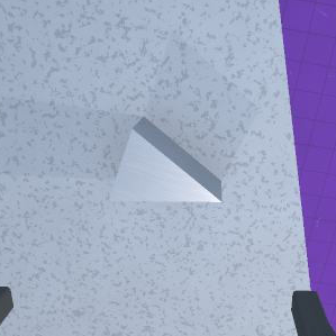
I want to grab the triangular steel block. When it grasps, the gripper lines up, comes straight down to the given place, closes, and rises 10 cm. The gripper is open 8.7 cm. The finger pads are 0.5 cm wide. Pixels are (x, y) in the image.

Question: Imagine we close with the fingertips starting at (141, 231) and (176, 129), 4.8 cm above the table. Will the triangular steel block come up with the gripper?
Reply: No.
